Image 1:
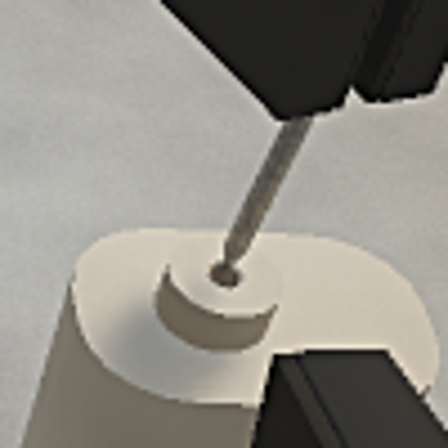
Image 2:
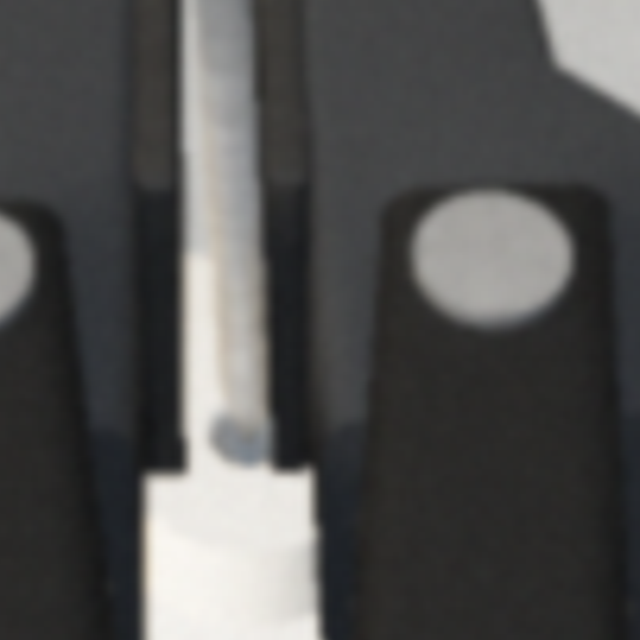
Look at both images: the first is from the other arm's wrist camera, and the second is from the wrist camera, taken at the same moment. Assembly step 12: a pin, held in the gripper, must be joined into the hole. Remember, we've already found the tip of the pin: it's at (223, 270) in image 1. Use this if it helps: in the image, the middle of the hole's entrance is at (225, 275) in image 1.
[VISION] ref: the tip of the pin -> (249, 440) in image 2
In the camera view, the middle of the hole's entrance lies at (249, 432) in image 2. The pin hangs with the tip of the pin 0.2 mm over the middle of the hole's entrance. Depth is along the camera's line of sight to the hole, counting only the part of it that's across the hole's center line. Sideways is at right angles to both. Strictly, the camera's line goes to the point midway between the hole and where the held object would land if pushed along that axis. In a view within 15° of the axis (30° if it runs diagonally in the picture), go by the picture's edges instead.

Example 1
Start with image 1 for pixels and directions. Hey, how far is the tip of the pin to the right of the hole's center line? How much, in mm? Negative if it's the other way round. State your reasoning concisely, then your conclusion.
Bottom at (223, 270), hole at (225, 275)
Gap along the axis ≈ 0.2 mm
Pushed straight in, it lands at (223, 271)
Its miss has a component of 3.4 px to the left
Scale that way ≈ 8.81 px/mm
Offset = 3.4 / 8.81 = 0.4 mm
So: -0.4
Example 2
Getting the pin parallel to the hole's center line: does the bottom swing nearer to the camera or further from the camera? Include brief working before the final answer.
Bottom at (223, 270)
20 mm back along its center line: (286, 146)
If it were straight, that would be at (275, 138)
The difference has a component of 3.9 px nearer to the camera
At about 5.57 px/mm, that's 3.9 / 5.57 = 0.7 mm
Its upper end leans asin(0.7 / 20) = 2° that way, so its bottom points further from the camera
So: nearer
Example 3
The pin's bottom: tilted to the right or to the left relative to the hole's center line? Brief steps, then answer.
Bottom at (223, 270)
20 mm back along its center line: (286, 146)
If it were straight, that would be at (275, 138)
The difference has a component of 12.8 px to the right
At about 9.56 px/mm, that's 12.8 / 9.56 = 1.3 mm
Its upper end leans asin(1.3 / 20) = 4° that way, so its bottom points to the left
So: left
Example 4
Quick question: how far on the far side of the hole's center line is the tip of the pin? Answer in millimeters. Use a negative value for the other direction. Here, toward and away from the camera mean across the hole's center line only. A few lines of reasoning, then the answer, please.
Image 1: bottom at (223, 270), hole at (225, 275)
Image 2: bottom at (249, 440), hole at (249, 432)
Let g be the gap along the axis, d the offset away from image 1's camera, and s the offset to the right in image 1
s ≈ -0.4 mm
In image 1 it looks 0.4 mm out along the axis: 0.76 g + 0.65 d = 0.4
In image 2 it looks -0.4 mm out along the axis: 0.61 g - 0.58 d + 0.54 s = -0.4
Solving: g = 0.1 mm, d = 0.5 mm
So: 0.5
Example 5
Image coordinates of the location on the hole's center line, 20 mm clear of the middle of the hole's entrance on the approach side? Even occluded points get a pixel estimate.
(277, 143)
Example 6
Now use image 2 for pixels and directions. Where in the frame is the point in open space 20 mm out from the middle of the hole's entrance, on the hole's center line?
(245, 148)
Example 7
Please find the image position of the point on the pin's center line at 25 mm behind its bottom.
(228, 47)
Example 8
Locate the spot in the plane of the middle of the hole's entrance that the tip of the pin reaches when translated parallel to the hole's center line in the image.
(249, 442)
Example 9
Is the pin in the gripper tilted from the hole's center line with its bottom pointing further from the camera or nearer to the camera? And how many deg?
nearer, 4°
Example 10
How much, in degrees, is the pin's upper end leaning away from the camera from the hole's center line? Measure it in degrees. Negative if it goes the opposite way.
4
